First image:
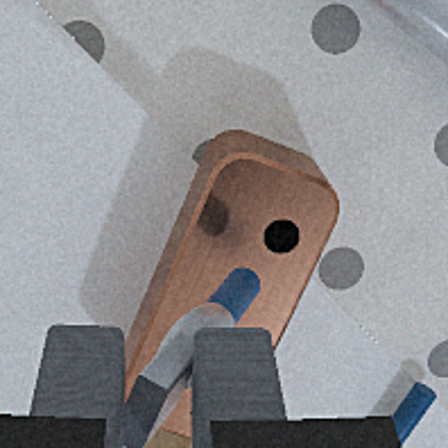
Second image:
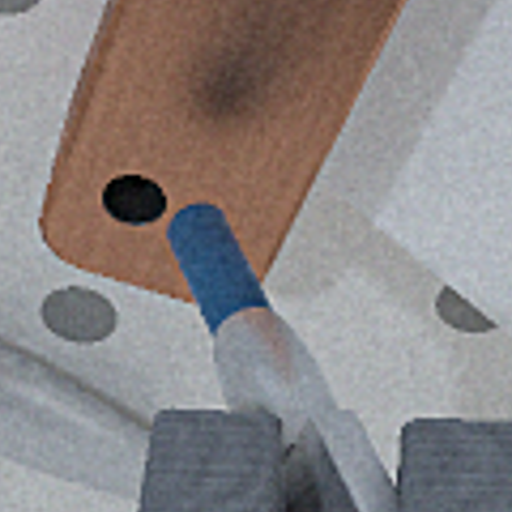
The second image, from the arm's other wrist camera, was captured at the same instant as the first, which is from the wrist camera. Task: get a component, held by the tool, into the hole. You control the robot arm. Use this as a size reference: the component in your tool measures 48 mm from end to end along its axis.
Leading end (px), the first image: (244, 283)
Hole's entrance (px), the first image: (281, 236)
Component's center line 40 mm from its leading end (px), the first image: (162, 386)
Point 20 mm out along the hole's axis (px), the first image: (297, 276)
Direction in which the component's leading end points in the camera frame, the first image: [0.35, -0.20, 0.92]
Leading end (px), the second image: (195, 226)
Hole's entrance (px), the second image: (134, 200)
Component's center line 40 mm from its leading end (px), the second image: (332, 508)
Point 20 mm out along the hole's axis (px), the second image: (109, 326)
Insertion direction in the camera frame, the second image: [0.00, -0.66, 0.75]
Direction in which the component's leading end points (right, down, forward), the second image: [-0.38, -0.62, 0.69]
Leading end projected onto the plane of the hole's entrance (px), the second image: (205, 164)
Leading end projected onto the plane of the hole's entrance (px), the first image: (239, 262)
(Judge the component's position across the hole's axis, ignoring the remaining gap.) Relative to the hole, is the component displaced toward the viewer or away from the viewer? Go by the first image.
Away from the viewer
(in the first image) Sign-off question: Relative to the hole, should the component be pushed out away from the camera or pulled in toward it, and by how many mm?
In toward the camera, 3 mm
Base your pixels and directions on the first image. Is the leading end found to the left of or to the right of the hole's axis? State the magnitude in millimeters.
Left, 9 mm
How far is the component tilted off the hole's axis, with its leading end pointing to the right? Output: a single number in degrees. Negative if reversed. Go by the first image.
+21
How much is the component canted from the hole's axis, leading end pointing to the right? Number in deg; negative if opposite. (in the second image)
-22
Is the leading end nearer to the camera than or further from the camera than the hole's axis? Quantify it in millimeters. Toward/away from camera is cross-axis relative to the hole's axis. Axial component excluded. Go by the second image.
Nearer, 7 mm
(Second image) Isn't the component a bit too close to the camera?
Yes
